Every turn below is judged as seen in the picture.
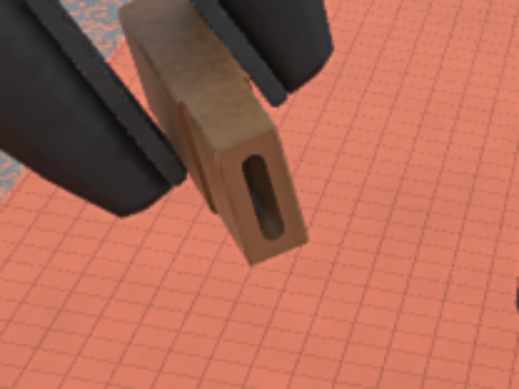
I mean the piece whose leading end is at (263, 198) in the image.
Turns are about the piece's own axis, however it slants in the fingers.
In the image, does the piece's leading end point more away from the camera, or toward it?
toward
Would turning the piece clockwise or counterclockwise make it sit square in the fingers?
counterclockwise
